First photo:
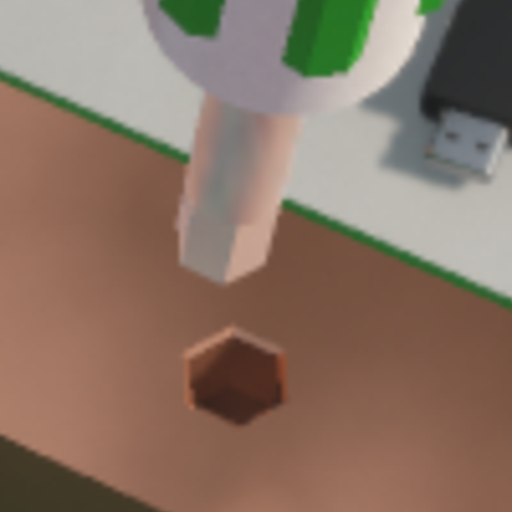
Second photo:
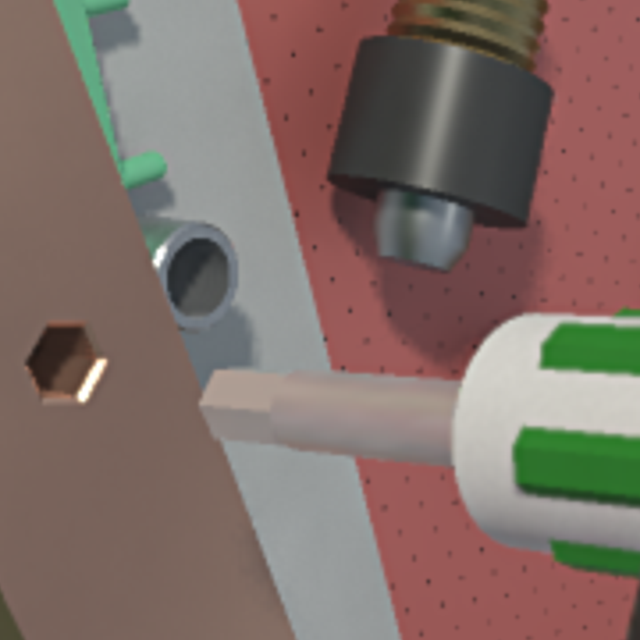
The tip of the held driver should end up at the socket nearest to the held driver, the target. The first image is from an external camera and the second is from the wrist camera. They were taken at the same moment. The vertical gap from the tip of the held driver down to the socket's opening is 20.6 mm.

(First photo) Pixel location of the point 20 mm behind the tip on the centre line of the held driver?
(251, 115)

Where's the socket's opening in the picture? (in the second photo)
(66, 362)

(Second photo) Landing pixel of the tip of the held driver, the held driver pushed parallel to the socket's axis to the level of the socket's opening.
(78, 371)

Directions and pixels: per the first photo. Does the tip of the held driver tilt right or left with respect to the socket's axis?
Left

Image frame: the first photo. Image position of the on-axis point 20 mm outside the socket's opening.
(243, 249)

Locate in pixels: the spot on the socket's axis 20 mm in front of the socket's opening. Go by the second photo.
(210, 392)

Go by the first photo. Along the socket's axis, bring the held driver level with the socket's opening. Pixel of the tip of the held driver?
(212, 376)

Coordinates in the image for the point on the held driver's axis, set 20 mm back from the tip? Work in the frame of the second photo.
(382, 417)

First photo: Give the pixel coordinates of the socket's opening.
(235, 376)

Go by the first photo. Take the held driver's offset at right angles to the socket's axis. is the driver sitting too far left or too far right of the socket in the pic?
too far left

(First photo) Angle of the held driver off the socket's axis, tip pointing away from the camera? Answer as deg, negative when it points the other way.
3

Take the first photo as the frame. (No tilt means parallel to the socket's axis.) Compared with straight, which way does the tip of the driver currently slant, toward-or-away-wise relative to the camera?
Away from the camera

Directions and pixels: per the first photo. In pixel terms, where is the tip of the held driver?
(220, 244)

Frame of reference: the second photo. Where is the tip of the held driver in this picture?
(227, 402)

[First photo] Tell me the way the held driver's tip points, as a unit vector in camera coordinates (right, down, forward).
[-0.08, 0.42, 0.90]

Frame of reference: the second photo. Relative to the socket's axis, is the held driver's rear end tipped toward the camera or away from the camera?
Toward

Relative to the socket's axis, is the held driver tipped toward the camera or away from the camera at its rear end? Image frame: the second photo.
Toward

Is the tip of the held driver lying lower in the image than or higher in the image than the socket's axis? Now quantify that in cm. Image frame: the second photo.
0.07 cm lower

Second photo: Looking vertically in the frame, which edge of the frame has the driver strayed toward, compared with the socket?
The bottom edge
